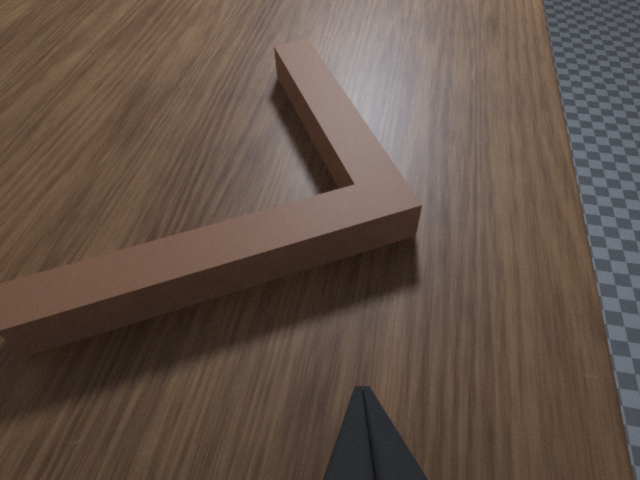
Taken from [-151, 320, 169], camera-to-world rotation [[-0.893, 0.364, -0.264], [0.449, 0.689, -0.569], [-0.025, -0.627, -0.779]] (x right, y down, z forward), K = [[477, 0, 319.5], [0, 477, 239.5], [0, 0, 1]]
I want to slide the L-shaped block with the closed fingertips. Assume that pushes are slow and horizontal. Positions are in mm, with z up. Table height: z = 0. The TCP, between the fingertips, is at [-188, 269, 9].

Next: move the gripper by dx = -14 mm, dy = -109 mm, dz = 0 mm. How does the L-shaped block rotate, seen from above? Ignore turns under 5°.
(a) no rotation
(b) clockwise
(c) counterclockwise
a
